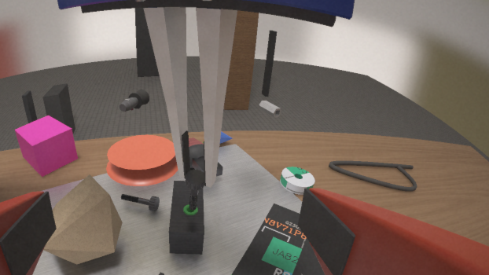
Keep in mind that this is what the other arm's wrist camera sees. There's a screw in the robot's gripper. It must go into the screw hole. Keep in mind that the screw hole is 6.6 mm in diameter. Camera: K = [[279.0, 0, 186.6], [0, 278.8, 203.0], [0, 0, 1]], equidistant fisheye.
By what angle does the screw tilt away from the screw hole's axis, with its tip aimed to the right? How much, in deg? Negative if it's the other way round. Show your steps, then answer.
Tip at [192, 207]
30 mm back along its center line: [195, 184]
If it were straight, that would be at [194, 176]
The difference has a component of 1.2 px to the right
At about 1.38 px/mm, that's 1.2 / 1.38 = 0.9 mm
Its top leans asin(0.9 / 30) = 2° that way, so its tip points to the left
Final answer: -2
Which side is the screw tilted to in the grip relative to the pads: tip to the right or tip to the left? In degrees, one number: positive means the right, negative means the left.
-8
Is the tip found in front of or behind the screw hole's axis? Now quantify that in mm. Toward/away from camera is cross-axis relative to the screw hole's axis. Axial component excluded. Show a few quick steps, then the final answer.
Tip at [192, 207], screw hole at [190, 209]
Gap along the axis ≈ 7.3 mm
Pushed straight in, it lands at [192, 214]
Its miss has a component of 4.9 px toward the viewer
Scale that way ≈ 0.81 px/mm
Offset = 4.9 / 0.81 = 6.0 mm
Final answer: In front, 6.0 mm
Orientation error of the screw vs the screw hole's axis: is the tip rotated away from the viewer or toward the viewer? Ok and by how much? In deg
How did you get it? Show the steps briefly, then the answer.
If it were straight, the screw would be seen about 49° from end-on
It's seen about 34° from end-on
Its top leans 49 - 34 = 15° toward the viewer, so its tip points away from the viewer
Final answer: Away, 15 deg
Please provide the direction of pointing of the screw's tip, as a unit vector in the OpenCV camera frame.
[-0.04, 0.56, 0.83]
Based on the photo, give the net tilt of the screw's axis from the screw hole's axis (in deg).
15 deg
